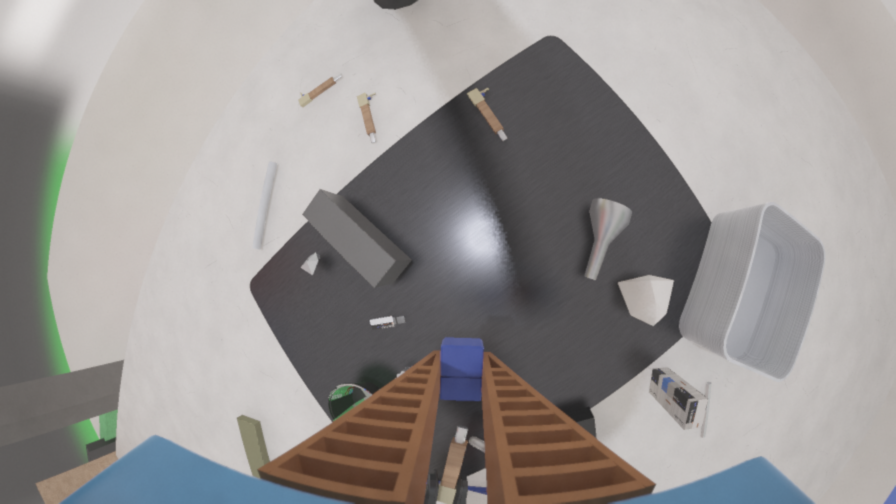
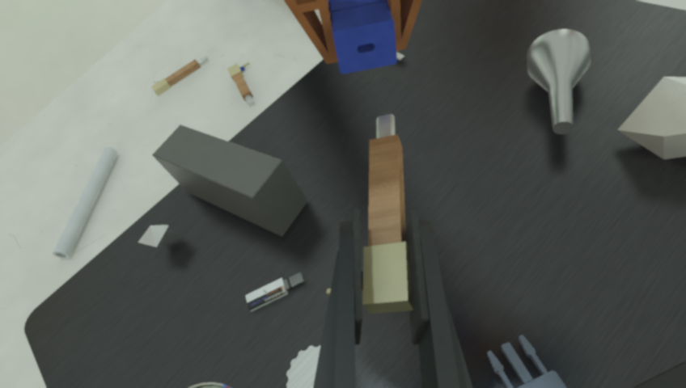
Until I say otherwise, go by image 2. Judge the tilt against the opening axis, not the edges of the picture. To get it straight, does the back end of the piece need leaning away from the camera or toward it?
Toward the camera
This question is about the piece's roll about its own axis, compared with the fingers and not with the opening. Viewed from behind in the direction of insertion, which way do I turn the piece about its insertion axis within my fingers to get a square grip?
Clockwise
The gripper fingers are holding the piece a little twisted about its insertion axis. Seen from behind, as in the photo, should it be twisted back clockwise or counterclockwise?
Clockwise
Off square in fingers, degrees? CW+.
-19°
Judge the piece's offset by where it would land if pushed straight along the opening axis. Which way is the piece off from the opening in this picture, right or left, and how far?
Right, 1.3 mm
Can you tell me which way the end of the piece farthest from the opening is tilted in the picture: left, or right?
Left
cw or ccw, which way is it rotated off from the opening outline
ccw
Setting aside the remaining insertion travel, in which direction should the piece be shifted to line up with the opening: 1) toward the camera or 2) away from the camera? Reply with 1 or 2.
1
